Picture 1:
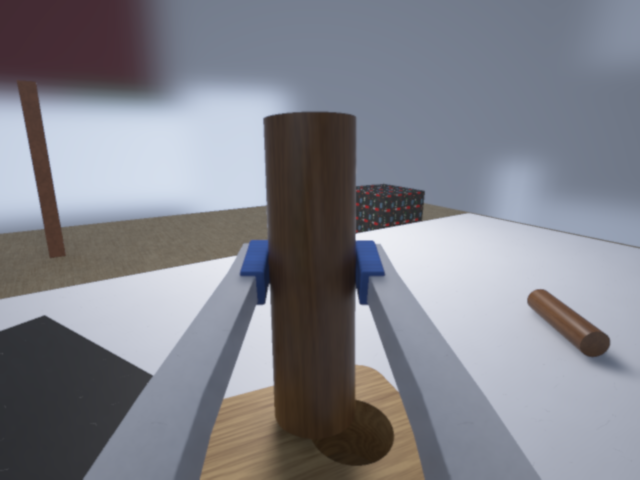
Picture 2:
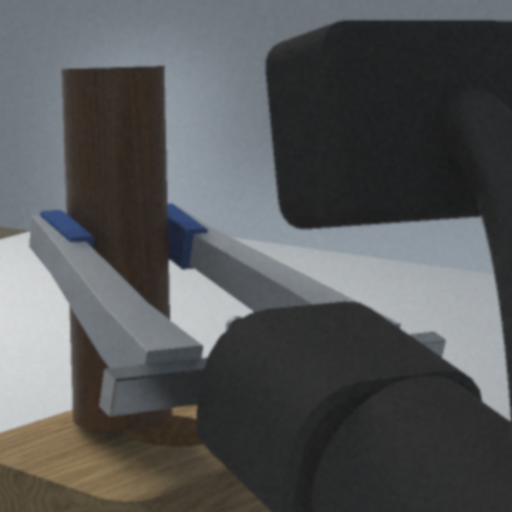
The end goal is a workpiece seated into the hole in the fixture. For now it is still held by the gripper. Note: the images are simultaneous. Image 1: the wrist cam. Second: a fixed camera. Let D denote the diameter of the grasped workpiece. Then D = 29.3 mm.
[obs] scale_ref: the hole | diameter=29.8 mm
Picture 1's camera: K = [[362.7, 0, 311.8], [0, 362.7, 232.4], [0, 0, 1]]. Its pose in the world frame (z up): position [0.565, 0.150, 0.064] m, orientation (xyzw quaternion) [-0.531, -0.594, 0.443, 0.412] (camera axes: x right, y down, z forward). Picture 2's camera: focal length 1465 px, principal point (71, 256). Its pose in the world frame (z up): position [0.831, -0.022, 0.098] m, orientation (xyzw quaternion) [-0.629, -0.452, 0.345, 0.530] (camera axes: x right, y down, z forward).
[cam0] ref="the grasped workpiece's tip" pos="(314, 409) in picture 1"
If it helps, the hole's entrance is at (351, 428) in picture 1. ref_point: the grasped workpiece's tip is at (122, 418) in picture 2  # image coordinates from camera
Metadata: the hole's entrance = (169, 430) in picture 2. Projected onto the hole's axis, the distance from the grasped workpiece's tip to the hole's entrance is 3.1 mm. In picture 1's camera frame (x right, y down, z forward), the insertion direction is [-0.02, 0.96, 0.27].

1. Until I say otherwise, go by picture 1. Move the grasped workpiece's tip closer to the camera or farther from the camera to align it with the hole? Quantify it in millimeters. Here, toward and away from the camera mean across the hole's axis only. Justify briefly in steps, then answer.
Picture 1: tip at (314, 409), hole at (351, 428)
Picture 2: tip at (122, 418), hole at (169, 430)
Let g be the gap along the axis, d the offset away from picture 1's camera, and s the offset to the right in picture 1
s ≈ -13.3 mm
In picture 1 it looks 4.6 mm out along the axis: 0.73 g + 0.69 d + 0.04 s = 4.6
In picture 2 it looks 2.3 mm out along the axis: 0.95 g + 0.28 d + 0.14 s = 2.3
Solving: g = 3.2 mm, d = 4.1 mm
Answer: closer, 4.1 mm

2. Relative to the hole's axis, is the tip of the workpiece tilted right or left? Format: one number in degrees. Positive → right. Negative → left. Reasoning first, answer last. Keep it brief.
Tip at (314, 409)
50 mm back along its center line: (312, 277)
If it were straight, that would be at (317, 282)
The difference has a component of 6.6 px left
At about 2.99 px/mm, that's 6.6 / 2.99 = 2.2 mm
Its upper end leans asin(2.2 / 50) = 3° that way, so its tip points right
Answer: 3

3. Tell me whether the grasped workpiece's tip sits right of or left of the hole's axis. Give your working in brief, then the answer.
Tip at (314, 409), hole at (351, 428)
Gap along the axis ≈ 3.1 mm
Pushed straight in, it lands at (314, 416)
Its miss has a component of 37.0 px left
Scale that way ≈ 2.79 px/mm
Offset = 37.0 / 2.79 = 13.3 mm
Answer: left

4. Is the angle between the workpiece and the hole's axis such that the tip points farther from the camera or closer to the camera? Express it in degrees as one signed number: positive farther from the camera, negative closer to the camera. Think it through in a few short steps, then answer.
If it were straight, the workpiece would be seen about 48° from end-on
It's seen about 54° from end-on
Its upper end leans 54 - 48 = 6° farther from the camera, so its tip points closer to the camera
Answer: -6
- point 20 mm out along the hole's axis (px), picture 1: (354, 380)
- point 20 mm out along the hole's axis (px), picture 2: (173, 364)
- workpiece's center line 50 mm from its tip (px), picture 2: (118, 249)
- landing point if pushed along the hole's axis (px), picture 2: (122, 428)

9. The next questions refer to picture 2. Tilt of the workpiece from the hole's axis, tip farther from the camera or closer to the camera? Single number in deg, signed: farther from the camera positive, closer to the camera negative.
-4

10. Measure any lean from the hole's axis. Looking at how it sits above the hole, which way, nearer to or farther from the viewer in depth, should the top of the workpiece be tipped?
Toward the viewer

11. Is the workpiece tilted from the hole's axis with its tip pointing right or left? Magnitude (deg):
right, 5°

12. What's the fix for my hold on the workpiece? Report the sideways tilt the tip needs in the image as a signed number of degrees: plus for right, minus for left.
-5°
